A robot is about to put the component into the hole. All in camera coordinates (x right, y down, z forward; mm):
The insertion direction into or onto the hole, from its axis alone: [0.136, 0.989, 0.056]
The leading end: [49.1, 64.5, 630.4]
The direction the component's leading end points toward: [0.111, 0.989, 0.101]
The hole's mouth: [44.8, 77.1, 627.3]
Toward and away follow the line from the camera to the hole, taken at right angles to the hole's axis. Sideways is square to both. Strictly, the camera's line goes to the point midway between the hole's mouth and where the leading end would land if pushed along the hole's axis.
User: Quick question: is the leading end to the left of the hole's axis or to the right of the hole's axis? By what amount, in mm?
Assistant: Right, 6 mm
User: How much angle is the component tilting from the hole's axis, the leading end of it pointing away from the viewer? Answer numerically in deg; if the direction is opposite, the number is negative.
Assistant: +2.5
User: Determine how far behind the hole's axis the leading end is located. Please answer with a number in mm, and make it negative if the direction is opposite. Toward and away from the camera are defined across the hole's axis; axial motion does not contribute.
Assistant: +4
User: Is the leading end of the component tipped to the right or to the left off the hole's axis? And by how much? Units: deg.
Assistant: Left, 1.6 degrees
